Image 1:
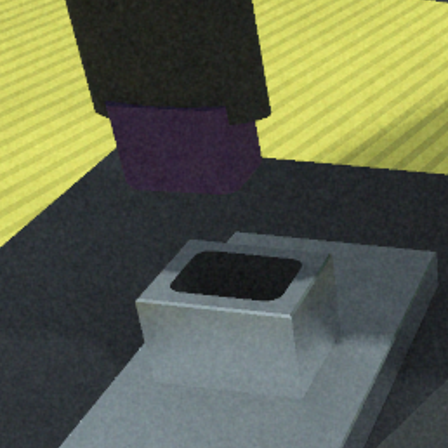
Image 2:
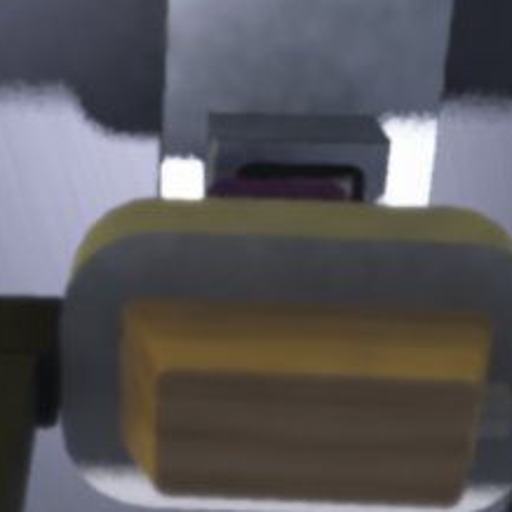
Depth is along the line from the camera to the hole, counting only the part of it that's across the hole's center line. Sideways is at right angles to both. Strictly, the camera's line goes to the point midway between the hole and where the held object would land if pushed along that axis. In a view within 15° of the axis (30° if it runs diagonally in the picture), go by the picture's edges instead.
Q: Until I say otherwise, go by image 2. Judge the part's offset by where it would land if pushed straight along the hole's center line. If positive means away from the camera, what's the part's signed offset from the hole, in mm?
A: -4 mm
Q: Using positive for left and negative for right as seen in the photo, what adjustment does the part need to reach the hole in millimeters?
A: -4 mm
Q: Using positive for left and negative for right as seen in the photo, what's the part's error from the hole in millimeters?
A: +4 mm
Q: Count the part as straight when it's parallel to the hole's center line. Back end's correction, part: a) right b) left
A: a
